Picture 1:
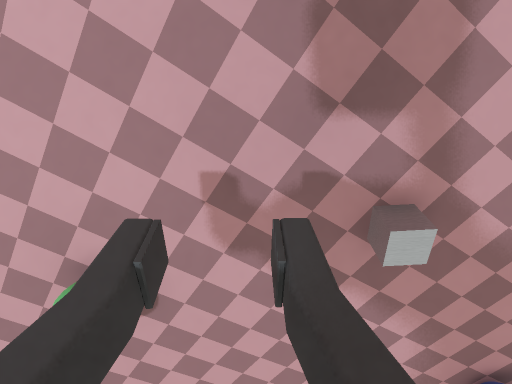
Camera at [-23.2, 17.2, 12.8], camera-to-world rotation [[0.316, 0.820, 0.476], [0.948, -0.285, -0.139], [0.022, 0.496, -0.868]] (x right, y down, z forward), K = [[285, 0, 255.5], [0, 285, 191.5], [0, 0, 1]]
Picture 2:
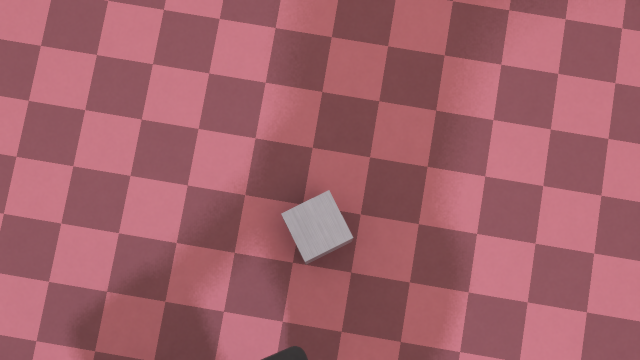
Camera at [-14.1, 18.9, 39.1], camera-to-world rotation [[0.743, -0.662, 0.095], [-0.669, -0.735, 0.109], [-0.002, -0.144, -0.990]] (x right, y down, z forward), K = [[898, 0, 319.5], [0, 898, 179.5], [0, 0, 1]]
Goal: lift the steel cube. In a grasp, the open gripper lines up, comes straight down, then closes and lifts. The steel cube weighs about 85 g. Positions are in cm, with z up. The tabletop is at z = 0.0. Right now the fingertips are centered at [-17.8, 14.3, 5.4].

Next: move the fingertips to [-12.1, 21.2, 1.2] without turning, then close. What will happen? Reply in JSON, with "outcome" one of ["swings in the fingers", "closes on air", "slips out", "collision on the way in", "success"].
{"outcome": "success"}
